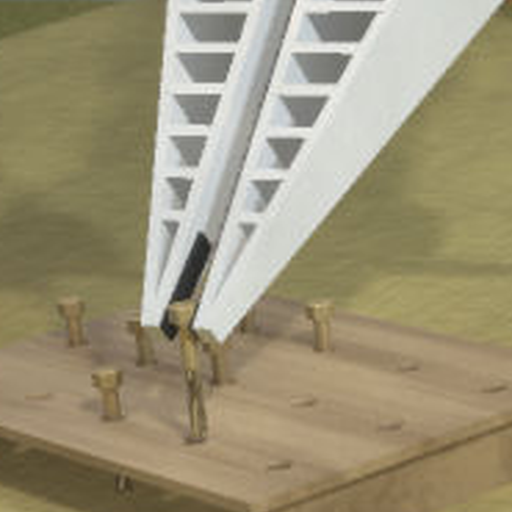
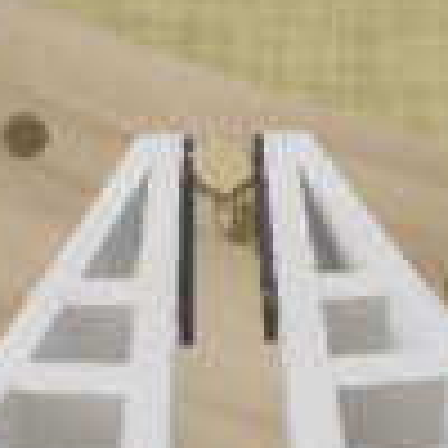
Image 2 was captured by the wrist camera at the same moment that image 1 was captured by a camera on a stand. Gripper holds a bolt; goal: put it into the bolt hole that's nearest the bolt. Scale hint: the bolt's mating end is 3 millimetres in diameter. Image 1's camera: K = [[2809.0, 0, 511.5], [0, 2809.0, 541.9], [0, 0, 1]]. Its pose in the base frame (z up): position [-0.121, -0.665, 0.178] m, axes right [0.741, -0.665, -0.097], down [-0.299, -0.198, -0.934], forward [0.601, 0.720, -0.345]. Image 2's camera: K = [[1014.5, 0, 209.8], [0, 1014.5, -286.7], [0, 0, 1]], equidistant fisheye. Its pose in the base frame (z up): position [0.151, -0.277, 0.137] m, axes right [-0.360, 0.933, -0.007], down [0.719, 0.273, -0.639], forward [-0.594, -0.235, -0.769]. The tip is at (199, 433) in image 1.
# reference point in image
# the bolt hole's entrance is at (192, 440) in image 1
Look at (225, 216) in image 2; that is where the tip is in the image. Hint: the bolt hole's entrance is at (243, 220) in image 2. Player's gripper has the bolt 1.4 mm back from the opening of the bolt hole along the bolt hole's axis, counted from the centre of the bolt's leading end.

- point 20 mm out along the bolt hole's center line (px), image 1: (176, 327)
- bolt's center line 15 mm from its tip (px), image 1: (189, 348)
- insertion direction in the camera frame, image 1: [0.10, 0.93, 0.35]
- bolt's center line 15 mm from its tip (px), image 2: (224, 185)
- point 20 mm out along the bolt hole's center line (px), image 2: (248, 173)
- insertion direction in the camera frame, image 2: [0.01, 0.64, 0.77]
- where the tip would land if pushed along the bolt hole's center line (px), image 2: (225, 219)
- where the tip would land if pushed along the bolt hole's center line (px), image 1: (200, 441)
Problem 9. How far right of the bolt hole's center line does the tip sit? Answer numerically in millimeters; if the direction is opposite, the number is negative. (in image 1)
+1.4
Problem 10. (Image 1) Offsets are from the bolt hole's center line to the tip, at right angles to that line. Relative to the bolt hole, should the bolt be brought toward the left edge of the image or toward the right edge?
It should be brought toward the left edge.
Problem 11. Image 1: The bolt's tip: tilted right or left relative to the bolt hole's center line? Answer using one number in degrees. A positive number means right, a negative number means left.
-0.9
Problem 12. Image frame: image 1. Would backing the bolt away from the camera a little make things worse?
No
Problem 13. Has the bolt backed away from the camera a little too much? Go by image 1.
No
